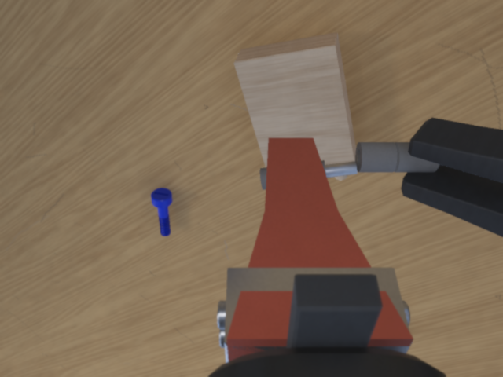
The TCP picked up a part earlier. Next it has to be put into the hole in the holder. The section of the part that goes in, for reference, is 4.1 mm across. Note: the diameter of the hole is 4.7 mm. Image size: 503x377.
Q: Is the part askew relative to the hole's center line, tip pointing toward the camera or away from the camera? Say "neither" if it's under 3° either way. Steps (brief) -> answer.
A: If it were straight, the part would be seen about 78° from end-on
It's seen about 86° from end-on
Its rear end leans 86 - 78 = 8° away from the camera, so its tip points toward the camera
So: toward

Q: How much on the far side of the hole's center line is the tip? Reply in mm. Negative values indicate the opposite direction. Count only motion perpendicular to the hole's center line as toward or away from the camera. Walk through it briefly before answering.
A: Tip at (356, 167), hole at (358, 157)
Gap along the axis ≈ 0.5 mm
Pushed straight in, it lands at (358, 167)
Its miss has a component of 0.5 px away from the camera
Scale that way ≈ 0.72 px/mm
Offset = 0.5 / 0.72 = 0.7 mm
So: 0.7
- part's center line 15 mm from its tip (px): (308, 173)
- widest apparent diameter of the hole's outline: 15 px
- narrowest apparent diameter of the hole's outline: 3 px
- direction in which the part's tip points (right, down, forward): [0.98, -0.12, -0.15]
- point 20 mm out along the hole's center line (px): (293, 157)
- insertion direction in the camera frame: [1.00, 0.00, 0.00]
